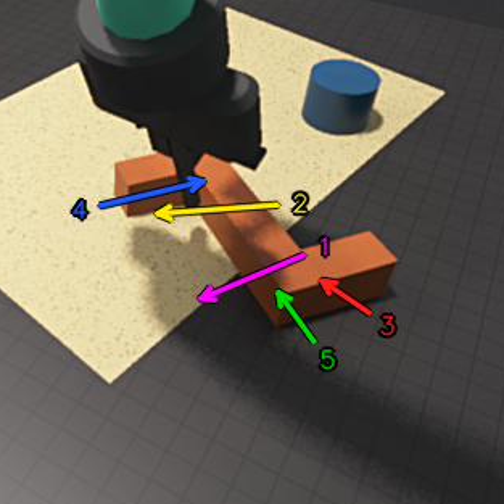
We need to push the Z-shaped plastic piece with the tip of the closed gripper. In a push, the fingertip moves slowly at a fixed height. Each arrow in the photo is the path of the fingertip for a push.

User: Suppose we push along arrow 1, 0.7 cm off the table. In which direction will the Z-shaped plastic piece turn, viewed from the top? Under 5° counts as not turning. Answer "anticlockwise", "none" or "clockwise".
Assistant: clockwise
